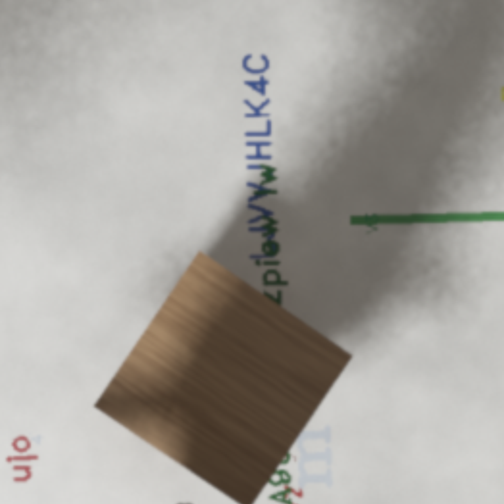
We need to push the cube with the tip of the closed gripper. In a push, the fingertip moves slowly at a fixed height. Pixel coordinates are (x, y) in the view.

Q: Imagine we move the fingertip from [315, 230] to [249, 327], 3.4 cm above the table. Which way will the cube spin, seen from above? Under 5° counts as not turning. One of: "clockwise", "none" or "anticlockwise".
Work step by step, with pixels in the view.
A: In the view, it goes mostly down.
The center of mass is at [217, 370].
The push's line passes through the center of mass.
Pushing down, through the center of mass, slides it with almost no turn.
Answer: none
